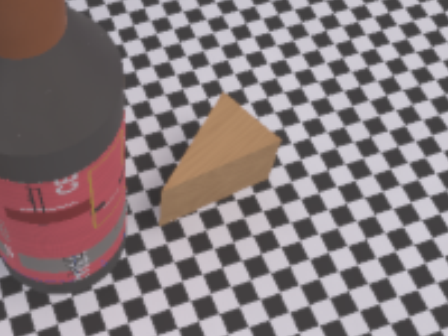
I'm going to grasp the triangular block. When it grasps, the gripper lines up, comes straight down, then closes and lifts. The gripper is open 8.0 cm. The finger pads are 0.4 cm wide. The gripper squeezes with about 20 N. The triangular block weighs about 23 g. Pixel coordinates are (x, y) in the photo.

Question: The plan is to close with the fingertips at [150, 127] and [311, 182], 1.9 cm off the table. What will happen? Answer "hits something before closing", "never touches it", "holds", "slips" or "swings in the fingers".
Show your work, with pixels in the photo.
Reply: Way in: clear.
The fingers overlap it by 1.7 cm from their tips.
Width at the pads: 3.1 cm
Once gripped, the pads press on it about 15° from head-on.
Weight: about 23 g
Center of mass: [218, 159], 0.7 cm horizontally from the middle of where it's gripped
The pads can hold that.
Answer: holds
